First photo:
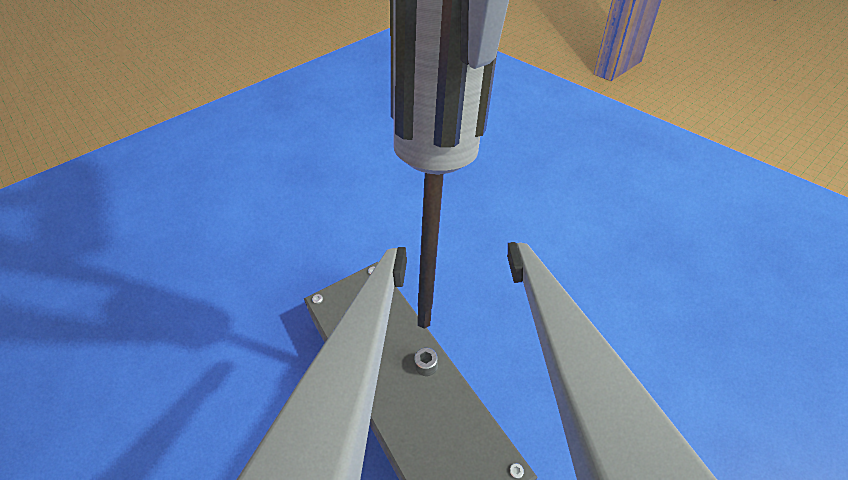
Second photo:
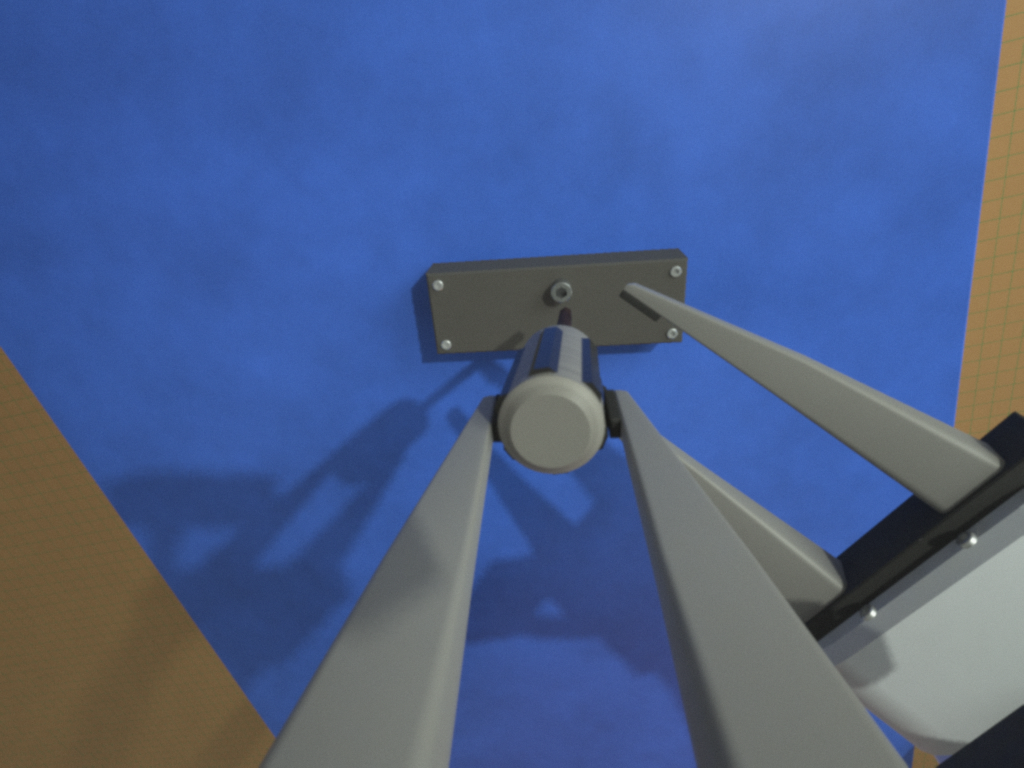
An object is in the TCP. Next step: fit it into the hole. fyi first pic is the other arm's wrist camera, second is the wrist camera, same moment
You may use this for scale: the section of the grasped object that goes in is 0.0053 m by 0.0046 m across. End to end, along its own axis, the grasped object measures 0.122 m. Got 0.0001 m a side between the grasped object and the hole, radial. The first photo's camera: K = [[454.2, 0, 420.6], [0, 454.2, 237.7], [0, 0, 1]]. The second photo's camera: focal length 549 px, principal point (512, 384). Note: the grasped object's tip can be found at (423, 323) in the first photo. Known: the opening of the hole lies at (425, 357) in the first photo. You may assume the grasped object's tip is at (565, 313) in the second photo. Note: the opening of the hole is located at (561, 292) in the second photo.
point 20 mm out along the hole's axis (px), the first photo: (423, 332)
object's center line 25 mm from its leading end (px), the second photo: (563, 326)
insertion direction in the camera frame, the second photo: [0.05, -0.45, 0.89]
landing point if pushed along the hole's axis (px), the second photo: (563, 293)
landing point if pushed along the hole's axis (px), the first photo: (426, 359)
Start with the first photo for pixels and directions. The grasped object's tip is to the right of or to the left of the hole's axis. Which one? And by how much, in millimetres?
0 mm
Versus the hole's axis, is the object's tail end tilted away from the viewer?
yes
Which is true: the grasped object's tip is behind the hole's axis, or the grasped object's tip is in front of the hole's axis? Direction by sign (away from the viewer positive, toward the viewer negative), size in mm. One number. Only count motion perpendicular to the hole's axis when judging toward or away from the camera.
-1
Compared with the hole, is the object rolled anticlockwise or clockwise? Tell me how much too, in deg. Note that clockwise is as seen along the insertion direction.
0.0 degrees
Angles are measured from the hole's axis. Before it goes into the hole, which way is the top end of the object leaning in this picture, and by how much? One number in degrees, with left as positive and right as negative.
-5.5°
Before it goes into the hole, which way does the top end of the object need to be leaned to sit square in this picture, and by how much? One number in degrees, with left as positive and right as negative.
5.5°
